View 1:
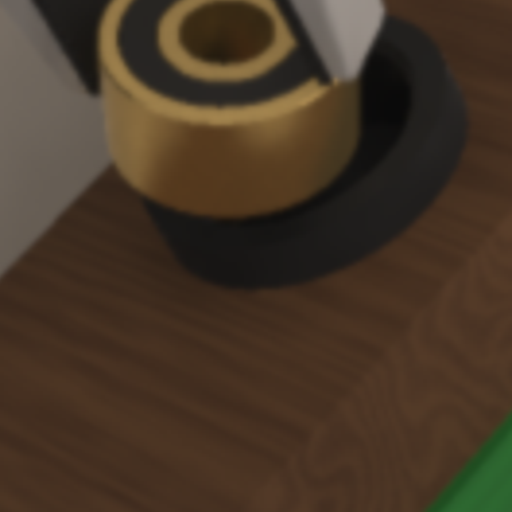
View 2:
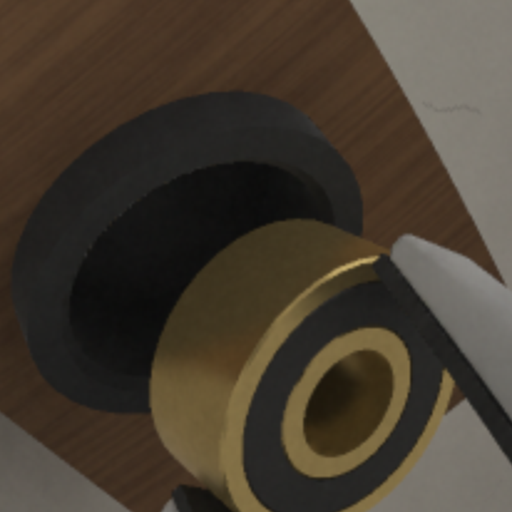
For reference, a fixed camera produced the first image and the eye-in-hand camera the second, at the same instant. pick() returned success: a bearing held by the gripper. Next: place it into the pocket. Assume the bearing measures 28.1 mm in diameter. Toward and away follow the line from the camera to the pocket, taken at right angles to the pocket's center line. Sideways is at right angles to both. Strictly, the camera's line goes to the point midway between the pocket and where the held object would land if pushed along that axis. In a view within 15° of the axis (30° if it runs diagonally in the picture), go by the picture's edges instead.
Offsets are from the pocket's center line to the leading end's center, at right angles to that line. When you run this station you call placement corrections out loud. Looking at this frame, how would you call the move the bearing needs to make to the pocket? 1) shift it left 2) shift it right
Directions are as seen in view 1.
2
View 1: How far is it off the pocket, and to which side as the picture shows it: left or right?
5.6 mm to the left
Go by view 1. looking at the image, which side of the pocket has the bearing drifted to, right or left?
left
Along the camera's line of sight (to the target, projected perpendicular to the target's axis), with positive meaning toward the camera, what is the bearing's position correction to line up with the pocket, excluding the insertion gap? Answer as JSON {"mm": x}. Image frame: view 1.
{"mm": -4.5}
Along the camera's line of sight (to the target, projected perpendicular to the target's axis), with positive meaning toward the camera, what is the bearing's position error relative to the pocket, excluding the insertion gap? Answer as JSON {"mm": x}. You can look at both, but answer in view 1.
{"mm": 4.5}
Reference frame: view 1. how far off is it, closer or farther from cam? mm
closer, 4.5 mm
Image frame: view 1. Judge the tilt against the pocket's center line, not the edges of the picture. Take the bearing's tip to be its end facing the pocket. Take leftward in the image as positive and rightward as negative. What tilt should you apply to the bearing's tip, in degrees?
-19°
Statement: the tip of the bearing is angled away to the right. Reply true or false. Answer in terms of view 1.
false
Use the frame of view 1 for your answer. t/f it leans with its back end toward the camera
true
